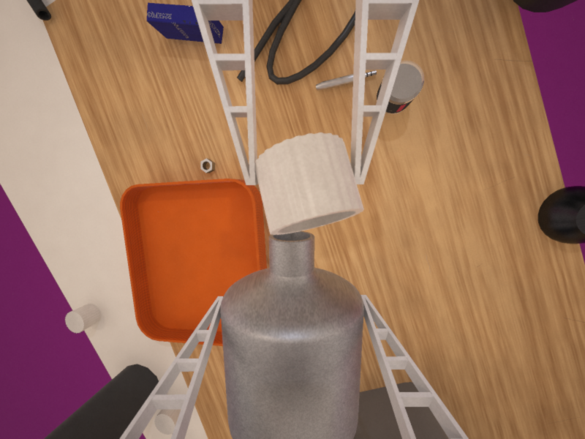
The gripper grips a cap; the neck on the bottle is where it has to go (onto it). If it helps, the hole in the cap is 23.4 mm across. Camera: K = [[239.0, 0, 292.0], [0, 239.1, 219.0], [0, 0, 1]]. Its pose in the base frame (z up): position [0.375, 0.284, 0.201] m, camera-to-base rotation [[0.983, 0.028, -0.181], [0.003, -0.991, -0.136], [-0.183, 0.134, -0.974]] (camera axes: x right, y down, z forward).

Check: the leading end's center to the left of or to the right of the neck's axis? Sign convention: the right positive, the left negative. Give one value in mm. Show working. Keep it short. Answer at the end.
Leading end at (316, 222), neck at (291, 235)
Gap along the axis ≈ 15.8 mm
Pushed straight on, it lands at (315, 273)
Its miss has a component of 22.7 px to the right
Scale that way ≈ 2.48 px/mm
Offset = 22.7 / 2.48 = 9.2 mm
Answer: +9.2
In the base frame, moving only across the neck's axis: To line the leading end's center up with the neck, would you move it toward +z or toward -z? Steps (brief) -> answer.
Move to the right ≈ -9.1 mm, along [0.99, 0.01, -0.15]
Move away from the viewer ≈ 45.9 mm, along [-0.15, 0.05, -0.99]
z: -9.1 × -0.15 + 45.9 × -0.99 = -44.1 mm
Answer: -z
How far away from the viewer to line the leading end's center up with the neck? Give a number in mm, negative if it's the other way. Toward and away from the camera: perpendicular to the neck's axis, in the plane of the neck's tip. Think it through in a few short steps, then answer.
Leading end at (316, 222), neck at (291, 235)
Gap along the axis ≈ 15.8 mm
Pushed straight on, it lands at (315, 273)
Its miss has a component of 35.5 px toward the viewer
Scale that way ≈ 0.77 px/mm
Offset = 35.5 / 0.77 = 46.1 mm
Answer: +46.1
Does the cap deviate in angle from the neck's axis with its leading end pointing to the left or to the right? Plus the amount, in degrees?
right, 14°
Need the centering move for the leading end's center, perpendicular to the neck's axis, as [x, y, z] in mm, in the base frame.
[-15.9, 2.2, -44.0]
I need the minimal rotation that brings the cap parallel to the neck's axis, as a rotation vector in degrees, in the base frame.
[16, 1, -17]
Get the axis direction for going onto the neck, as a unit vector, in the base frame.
[0.00, -1.00, -0.05]
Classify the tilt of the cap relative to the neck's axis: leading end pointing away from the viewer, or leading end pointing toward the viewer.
toward
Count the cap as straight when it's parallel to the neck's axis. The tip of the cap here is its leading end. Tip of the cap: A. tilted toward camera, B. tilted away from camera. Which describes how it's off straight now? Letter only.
A
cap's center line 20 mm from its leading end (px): (300, 160)
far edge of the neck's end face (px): (292, 230)
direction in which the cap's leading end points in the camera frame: [0.24, 0.96, -0.15]
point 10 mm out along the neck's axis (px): (291, 215)
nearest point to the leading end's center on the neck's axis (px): (291, 204)
